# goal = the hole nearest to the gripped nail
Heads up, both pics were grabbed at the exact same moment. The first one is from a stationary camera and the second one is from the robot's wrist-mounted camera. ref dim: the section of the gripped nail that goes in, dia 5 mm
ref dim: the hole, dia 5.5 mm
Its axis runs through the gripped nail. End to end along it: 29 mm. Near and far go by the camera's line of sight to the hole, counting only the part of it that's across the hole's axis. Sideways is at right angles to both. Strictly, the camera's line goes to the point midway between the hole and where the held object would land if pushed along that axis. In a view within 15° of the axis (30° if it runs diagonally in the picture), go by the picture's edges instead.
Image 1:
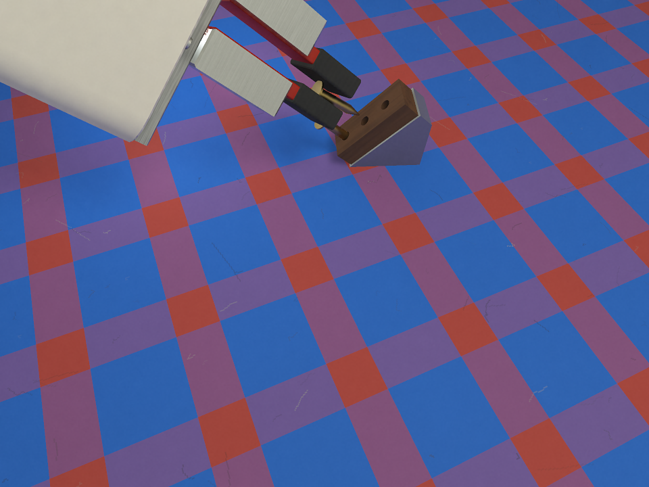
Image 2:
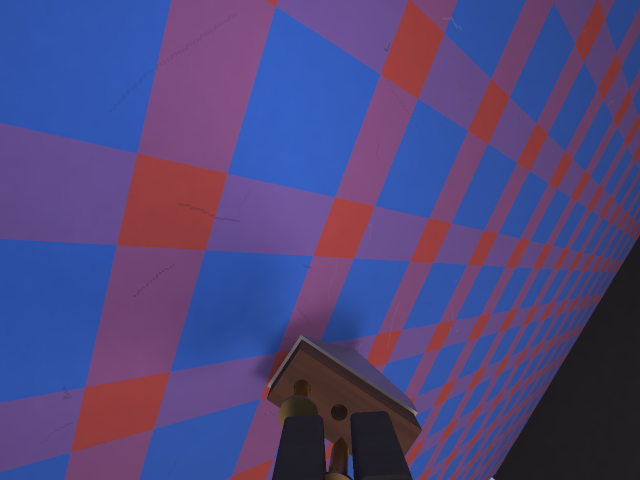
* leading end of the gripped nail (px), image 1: (359, 114)
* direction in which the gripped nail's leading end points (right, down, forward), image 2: [0.11, 0.07, 0.99]
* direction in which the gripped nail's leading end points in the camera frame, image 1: [0.80, 0.27, 0.54]
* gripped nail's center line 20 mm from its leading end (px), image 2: (337, 476)
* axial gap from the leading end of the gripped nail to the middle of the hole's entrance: 8 mm
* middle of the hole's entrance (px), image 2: (339, 412)
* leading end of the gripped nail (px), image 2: (341, 438)
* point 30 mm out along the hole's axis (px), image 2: (344, 471)
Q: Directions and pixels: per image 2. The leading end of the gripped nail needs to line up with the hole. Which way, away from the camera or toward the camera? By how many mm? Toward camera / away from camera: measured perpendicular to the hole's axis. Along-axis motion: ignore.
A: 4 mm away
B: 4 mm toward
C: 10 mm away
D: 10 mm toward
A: B
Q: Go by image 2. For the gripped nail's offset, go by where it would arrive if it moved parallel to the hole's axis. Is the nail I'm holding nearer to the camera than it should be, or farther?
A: It's farther than it should be.
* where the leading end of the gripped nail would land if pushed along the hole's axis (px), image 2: (340, 424)
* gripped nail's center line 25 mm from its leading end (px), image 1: (321, 93)
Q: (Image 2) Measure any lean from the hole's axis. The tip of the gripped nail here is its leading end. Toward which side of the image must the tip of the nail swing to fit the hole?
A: Left
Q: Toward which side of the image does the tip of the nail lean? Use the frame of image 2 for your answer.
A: Right
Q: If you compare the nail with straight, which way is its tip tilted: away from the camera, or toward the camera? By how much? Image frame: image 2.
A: Away from the camera, 4.2 degrees
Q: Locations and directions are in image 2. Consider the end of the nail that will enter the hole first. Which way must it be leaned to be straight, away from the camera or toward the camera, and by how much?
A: Toward the camera, 4.2°
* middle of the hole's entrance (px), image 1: (364, 120)
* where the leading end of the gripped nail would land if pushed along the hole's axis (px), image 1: (368, 122)
